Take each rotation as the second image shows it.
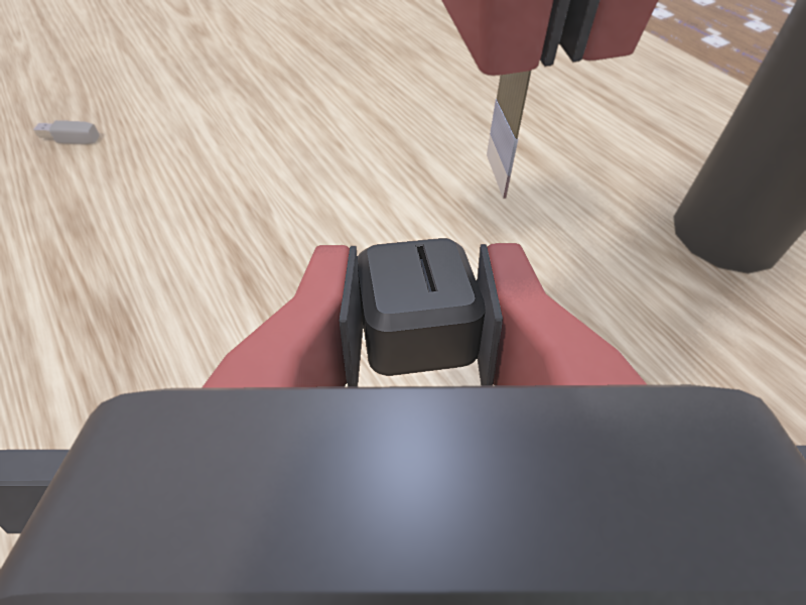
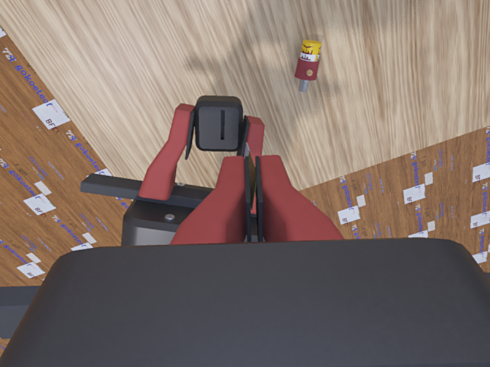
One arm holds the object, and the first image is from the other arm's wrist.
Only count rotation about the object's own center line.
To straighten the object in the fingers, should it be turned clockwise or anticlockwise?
anticlockwise
